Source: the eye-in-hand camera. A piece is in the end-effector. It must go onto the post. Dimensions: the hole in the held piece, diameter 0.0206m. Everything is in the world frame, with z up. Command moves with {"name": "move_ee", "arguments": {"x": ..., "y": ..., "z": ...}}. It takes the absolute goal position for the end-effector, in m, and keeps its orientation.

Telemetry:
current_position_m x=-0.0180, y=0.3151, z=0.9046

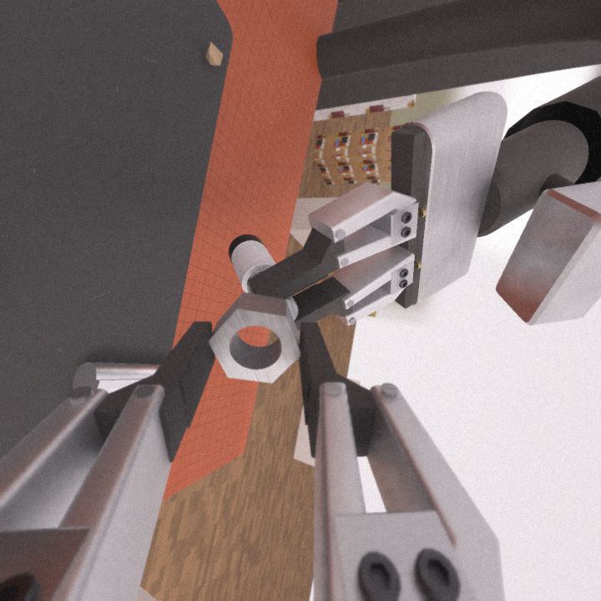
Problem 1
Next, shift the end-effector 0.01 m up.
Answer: {"name": "move_ee", "arguments": {"x": -0.0180, "y": 0.3151, "z": 0.9146}}
